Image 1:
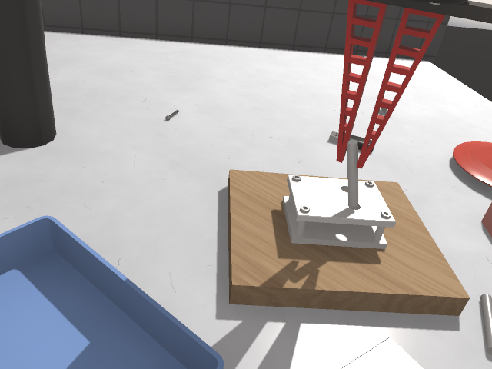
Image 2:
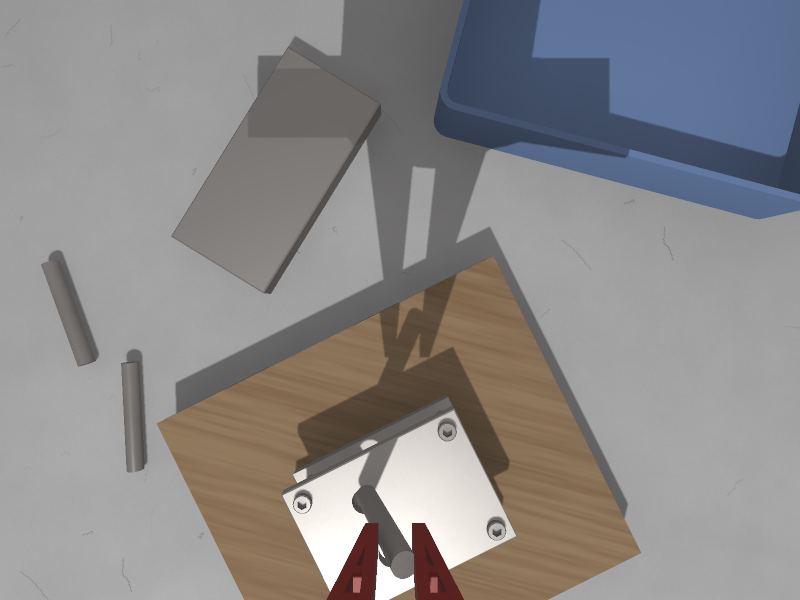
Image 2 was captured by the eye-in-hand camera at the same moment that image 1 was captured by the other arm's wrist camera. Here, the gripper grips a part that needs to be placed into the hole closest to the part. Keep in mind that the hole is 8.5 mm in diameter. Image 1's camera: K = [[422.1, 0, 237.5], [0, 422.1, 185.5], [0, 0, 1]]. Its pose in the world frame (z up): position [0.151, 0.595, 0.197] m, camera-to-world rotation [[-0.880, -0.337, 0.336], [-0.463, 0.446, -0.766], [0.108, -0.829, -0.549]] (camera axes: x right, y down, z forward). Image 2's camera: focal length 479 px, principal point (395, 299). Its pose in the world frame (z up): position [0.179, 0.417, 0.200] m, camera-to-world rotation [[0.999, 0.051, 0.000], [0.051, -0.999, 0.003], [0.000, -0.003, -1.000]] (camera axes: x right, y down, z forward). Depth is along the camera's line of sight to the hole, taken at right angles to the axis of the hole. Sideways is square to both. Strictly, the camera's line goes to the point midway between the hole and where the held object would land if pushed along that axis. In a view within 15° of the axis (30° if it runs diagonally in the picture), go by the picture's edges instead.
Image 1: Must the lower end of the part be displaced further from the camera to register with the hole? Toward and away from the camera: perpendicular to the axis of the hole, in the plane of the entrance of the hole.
Yes
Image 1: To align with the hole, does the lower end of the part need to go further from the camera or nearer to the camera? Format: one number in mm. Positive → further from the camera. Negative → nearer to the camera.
+4
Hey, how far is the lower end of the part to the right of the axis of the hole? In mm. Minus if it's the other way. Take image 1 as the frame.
-1
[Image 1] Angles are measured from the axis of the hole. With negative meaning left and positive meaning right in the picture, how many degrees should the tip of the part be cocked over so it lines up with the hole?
-15°
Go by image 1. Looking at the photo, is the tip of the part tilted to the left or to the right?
To the right.
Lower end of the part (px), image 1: (353, 204)
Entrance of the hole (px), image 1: (354, 205)
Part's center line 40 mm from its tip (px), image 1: (352, 148)
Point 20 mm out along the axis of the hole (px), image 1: (362, 180)
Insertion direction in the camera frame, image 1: [-0.11, 0.83, 0.55]
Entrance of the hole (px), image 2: (364, 501)
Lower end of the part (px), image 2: (366, 494)
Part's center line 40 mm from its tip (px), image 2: (399, 556)
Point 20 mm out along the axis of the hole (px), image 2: (360, 530)
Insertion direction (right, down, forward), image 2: [0.00, 0.00, 1.00]
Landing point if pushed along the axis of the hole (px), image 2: (366, 490)
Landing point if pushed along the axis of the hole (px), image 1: (352, 208)
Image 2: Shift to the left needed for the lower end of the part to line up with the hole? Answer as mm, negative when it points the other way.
0
